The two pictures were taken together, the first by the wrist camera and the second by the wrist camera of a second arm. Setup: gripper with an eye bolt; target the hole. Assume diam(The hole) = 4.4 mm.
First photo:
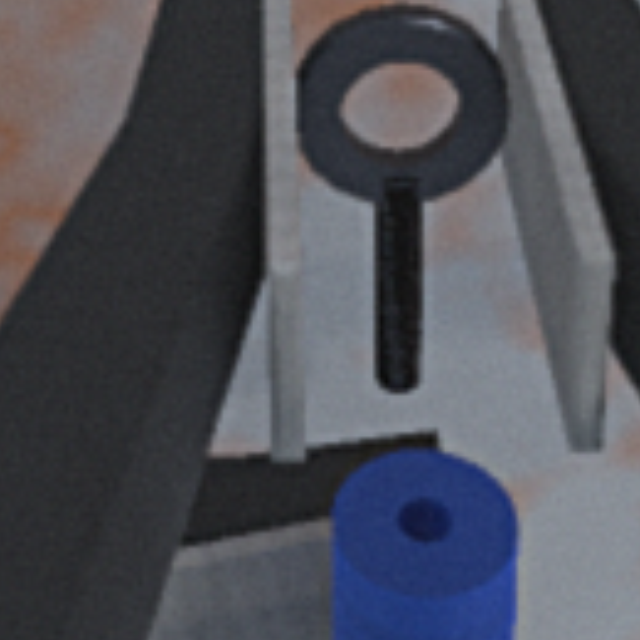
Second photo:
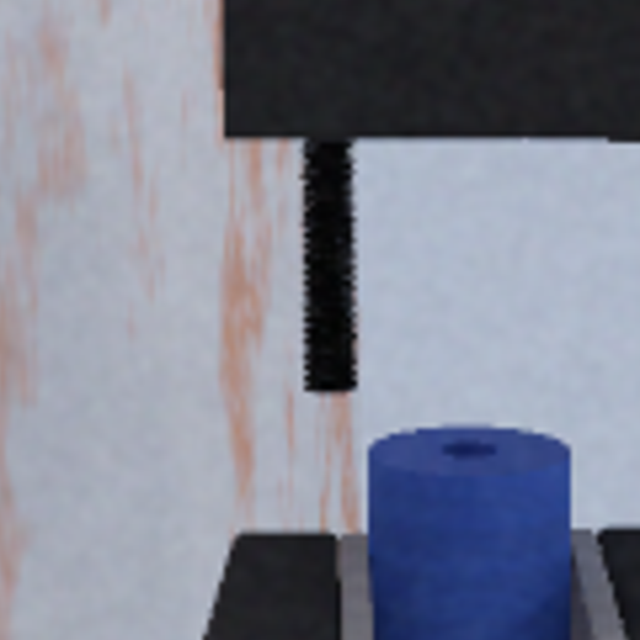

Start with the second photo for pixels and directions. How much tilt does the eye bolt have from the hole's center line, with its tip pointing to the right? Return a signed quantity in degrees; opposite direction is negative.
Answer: 0
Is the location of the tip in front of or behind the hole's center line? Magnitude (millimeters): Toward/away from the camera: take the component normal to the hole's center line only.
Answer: 1.7 mm in front
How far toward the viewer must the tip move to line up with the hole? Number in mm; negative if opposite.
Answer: -1.7
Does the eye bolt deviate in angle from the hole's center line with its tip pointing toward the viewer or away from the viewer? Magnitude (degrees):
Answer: 0 deg
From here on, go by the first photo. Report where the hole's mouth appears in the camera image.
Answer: (425, 520)
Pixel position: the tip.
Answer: (398, 378)
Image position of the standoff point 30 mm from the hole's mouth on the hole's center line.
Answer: (429, 196)
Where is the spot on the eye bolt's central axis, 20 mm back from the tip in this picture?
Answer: (399, 173)
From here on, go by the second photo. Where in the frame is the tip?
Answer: (330, 388)
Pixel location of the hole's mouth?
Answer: (469, 449)
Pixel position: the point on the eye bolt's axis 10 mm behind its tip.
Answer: (328, 250)
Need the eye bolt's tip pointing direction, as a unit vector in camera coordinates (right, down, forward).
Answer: [0.01, 0.99, 0.10]
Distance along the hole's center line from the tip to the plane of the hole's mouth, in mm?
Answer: 4.9 mm
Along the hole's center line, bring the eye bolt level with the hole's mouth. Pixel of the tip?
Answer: (331, 456)
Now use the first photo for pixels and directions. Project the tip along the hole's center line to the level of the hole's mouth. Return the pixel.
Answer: (397, 426)
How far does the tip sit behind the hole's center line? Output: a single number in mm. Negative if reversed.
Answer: 9.8
